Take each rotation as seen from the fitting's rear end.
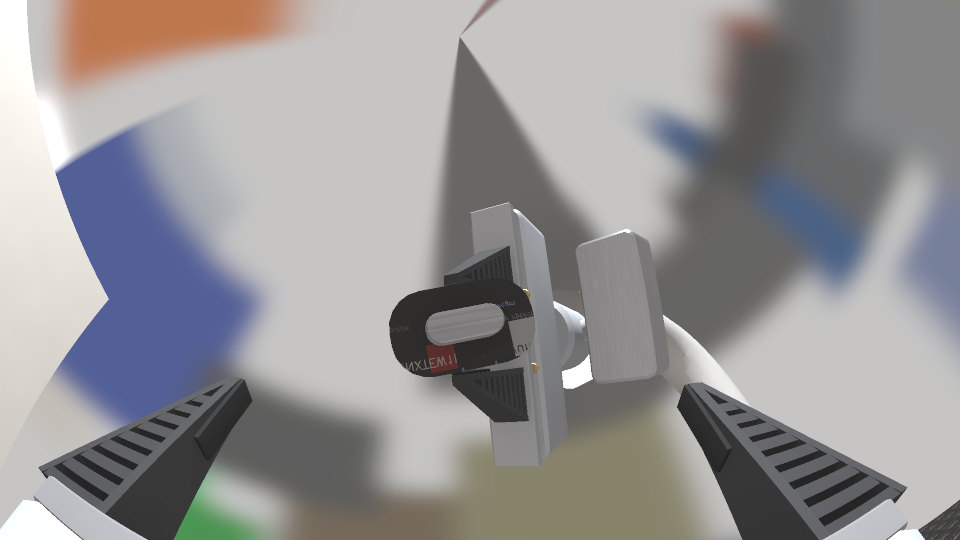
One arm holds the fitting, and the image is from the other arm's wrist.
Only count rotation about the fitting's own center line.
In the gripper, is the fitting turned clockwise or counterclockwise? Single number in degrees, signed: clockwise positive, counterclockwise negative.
7
